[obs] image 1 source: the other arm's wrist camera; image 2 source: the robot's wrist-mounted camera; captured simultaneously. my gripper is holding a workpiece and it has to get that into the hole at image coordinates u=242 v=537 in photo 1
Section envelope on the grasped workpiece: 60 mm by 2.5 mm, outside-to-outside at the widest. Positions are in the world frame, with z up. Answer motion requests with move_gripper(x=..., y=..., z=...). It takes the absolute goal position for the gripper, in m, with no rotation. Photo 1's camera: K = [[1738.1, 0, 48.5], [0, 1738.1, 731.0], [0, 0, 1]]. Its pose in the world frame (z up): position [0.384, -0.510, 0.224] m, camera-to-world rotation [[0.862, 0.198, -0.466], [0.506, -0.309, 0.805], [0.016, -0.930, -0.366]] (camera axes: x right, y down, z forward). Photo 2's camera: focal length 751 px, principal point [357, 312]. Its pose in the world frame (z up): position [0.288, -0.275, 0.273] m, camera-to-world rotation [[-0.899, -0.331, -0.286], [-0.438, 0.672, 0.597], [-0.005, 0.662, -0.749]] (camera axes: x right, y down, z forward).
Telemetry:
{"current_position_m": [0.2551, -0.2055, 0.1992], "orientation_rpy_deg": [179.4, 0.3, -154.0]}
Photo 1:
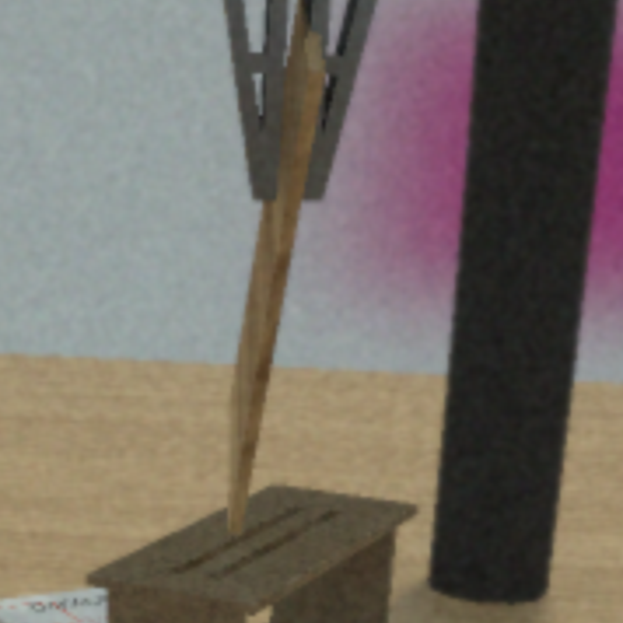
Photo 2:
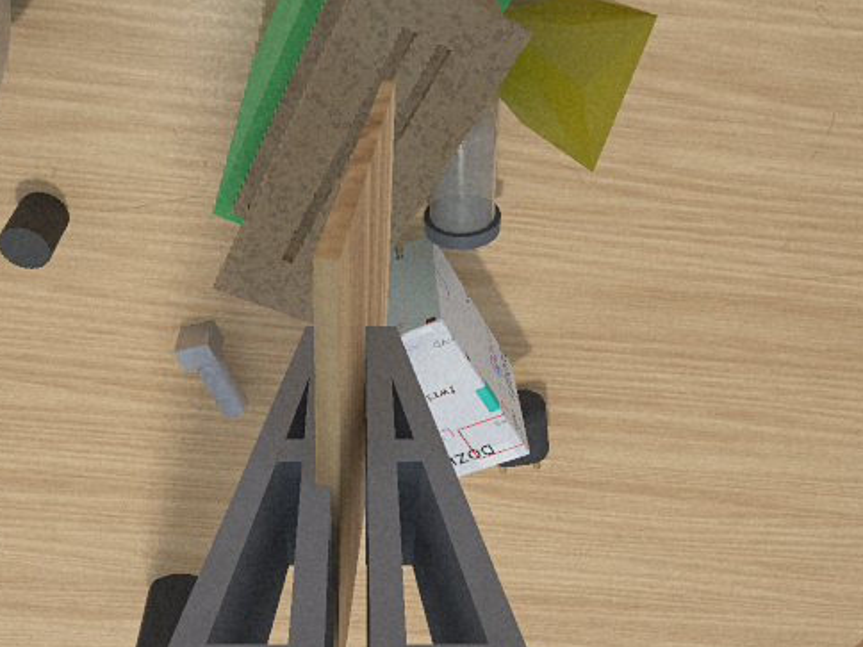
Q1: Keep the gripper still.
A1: move_gripper(x=0.2551, y=-0.2055, z=0.1992)
